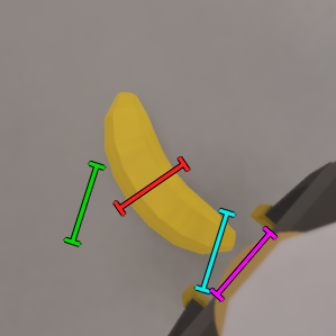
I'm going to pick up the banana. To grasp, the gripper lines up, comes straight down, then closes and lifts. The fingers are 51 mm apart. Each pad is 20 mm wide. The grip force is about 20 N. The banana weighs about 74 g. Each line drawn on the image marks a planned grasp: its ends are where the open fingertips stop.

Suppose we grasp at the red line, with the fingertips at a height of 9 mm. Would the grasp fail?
No
